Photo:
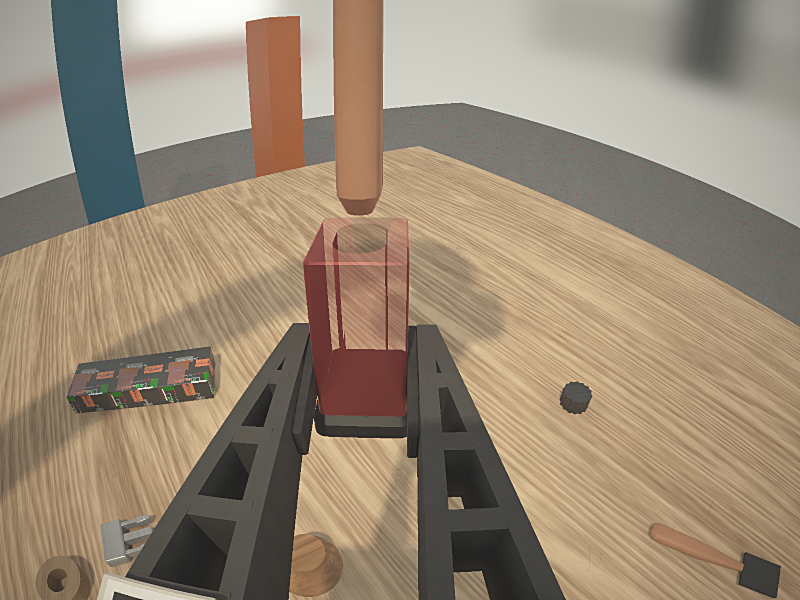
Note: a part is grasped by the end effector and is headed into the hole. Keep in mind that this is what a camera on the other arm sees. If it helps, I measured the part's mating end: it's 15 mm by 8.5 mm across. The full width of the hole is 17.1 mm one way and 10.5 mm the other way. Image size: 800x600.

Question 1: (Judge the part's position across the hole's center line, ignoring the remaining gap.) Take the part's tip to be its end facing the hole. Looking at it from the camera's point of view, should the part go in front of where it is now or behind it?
front

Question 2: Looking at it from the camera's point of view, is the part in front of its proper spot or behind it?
behind

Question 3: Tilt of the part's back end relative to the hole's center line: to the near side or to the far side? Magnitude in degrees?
0 degrees
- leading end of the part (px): (360, 208)
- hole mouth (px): (360, 237)
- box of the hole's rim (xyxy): [332, 223, 387, 253]
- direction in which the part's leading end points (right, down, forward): [-0.01, 0.88, 0.48]
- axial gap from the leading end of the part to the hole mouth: 5.7 mm
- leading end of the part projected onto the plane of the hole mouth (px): (361, 235)
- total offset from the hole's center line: 1.0 mm
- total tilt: 0 degrees
